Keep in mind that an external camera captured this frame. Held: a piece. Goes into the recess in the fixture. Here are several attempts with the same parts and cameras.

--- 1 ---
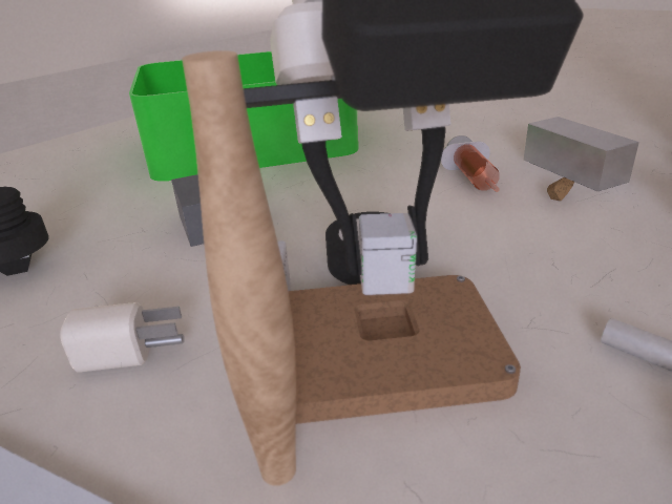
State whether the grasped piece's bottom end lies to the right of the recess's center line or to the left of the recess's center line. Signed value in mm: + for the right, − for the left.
0.0
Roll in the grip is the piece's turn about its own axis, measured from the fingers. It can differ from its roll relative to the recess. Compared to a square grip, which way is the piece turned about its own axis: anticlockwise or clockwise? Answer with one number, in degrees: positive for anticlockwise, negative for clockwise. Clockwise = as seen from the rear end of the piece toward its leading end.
-9.8
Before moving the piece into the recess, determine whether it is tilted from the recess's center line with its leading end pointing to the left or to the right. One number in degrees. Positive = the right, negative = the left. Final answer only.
-1.3
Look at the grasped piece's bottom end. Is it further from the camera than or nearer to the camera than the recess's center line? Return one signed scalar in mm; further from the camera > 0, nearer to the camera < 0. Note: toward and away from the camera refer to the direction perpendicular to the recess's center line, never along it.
-0.3
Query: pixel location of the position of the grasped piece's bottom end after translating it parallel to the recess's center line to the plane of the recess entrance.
(386, 319)

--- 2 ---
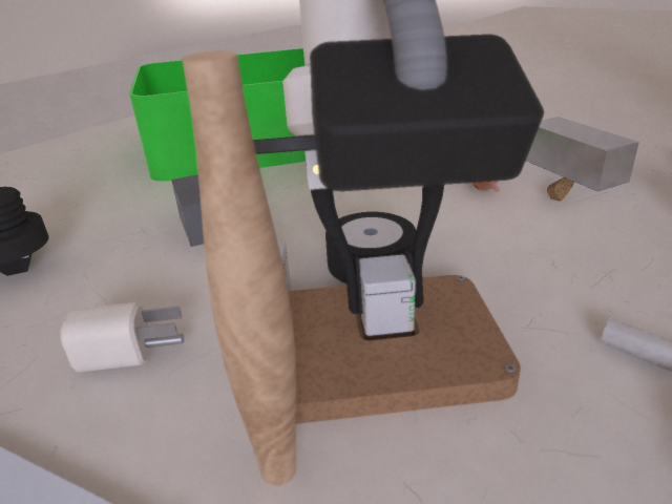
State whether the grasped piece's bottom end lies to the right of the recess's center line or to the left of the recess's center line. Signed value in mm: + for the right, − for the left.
0.0
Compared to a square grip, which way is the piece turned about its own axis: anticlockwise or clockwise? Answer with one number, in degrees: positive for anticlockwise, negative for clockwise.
0.0
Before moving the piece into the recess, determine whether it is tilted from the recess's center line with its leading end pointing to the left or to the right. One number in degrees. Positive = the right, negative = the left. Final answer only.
0.0
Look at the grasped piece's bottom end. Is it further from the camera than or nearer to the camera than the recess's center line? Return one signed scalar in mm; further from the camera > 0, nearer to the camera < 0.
0.0
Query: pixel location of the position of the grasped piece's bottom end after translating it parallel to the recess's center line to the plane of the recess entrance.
(386, 319)

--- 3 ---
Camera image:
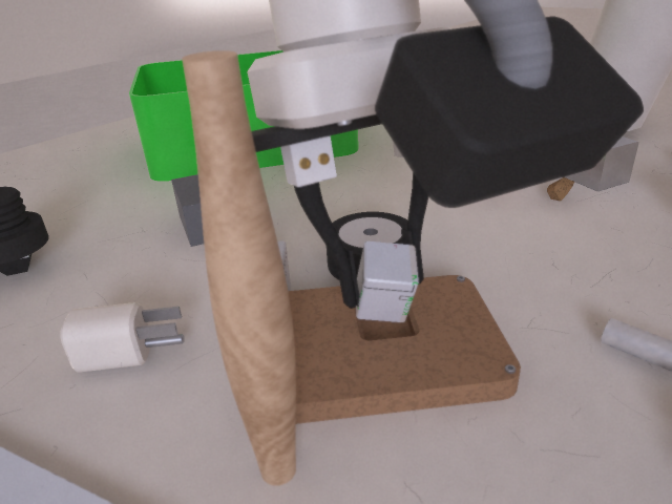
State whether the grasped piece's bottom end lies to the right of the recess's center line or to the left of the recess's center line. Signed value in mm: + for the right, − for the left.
-2.7
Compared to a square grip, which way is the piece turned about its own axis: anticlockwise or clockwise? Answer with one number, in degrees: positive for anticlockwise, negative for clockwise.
-28.3
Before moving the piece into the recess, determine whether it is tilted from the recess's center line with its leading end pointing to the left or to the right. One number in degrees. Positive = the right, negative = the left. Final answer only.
-10.0
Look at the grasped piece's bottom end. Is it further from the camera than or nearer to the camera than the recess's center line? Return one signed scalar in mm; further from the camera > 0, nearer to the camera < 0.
-0.7
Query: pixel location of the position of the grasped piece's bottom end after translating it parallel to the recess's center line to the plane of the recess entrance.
(380, 320)

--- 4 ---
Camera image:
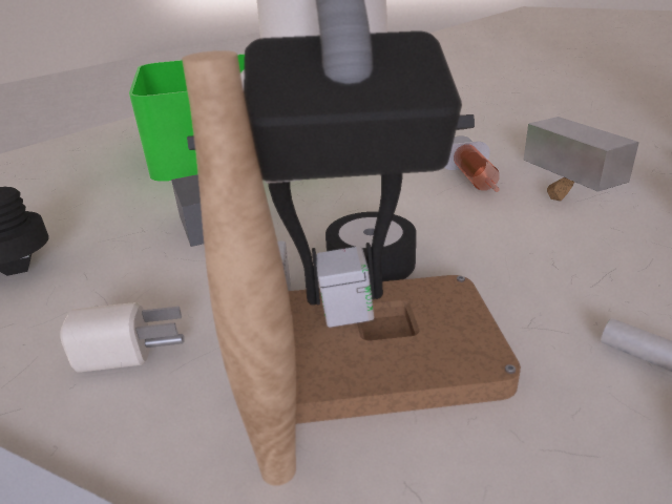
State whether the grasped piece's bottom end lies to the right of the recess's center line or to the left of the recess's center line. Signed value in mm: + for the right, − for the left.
-18.0
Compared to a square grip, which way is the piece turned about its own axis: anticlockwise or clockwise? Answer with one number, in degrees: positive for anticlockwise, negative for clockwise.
0.0
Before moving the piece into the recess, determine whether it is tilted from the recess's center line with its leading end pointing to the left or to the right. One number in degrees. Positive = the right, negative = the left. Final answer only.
4.7
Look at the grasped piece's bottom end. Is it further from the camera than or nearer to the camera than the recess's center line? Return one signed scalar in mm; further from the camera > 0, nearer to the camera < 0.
6.5
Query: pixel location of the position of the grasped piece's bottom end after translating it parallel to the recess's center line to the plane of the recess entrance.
(348, 312)

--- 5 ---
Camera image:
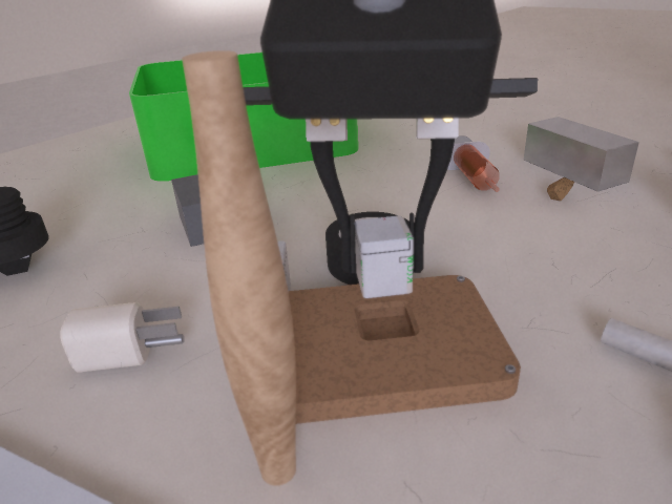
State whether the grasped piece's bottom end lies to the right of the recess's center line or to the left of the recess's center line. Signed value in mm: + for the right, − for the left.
-0.9
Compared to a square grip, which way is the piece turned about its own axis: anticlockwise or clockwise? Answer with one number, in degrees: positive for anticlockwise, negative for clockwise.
10.7
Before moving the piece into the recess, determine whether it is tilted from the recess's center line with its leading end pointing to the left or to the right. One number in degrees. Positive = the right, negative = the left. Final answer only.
0.5
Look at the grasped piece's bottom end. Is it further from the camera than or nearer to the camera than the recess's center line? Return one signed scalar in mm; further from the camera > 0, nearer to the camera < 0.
3.4
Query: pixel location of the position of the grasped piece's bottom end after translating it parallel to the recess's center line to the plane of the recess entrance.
(384, 315)

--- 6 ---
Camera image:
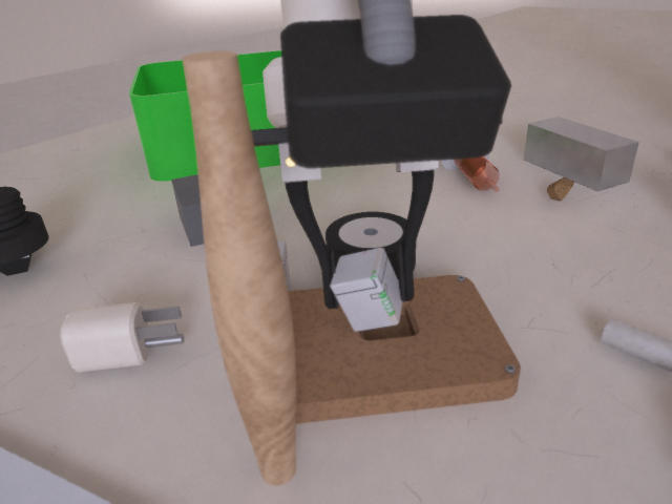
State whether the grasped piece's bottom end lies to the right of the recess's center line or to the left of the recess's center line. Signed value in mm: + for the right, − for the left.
-3.1
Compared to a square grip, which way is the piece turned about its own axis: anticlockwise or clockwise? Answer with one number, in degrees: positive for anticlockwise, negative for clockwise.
-19.0
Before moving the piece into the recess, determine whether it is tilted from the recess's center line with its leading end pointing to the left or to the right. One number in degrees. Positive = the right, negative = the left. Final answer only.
20.0
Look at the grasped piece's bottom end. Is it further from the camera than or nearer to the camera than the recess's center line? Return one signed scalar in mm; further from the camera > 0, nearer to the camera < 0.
-0.4
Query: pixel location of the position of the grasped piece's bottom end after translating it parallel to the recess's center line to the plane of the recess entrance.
(379, 320)

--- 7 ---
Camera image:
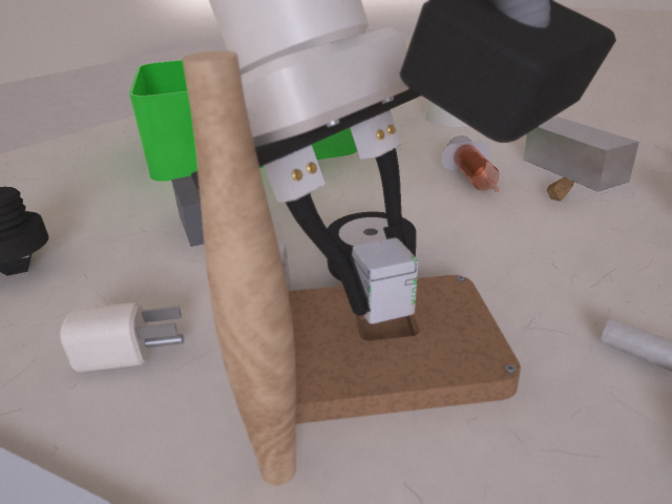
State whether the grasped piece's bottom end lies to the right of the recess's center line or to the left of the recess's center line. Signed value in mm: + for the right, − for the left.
-1.4
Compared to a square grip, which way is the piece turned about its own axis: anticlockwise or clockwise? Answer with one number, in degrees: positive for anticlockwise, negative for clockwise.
-29.6
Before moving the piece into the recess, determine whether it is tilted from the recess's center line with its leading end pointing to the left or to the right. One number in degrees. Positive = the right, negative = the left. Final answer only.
-2.2
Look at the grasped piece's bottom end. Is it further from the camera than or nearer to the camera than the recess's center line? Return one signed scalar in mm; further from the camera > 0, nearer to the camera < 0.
-2.7
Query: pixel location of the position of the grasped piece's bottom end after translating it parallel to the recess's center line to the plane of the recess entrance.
(383, 323)

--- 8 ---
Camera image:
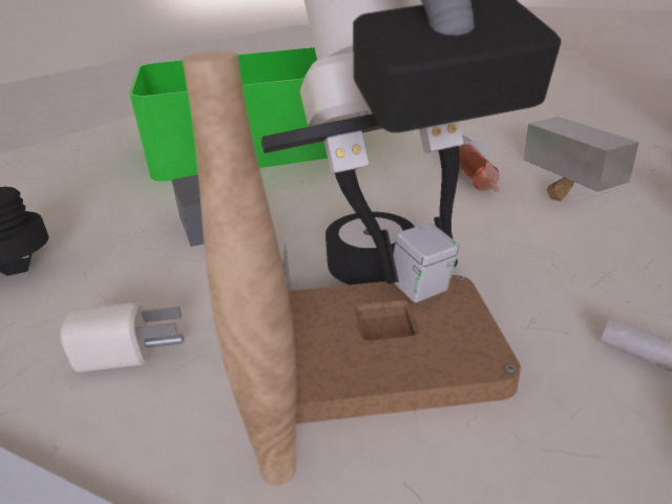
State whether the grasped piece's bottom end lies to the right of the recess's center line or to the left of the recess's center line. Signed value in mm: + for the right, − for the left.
15.4
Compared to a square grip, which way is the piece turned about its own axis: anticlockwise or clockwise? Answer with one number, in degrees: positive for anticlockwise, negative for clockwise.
18.0
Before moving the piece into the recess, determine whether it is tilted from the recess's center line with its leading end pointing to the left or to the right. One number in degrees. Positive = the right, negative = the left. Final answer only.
-8.9
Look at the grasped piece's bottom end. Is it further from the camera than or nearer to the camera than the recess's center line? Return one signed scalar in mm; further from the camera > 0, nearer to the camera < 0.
26.5
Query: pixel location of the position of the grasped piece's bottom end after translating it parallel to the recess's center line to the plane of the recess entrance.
(417, 288)
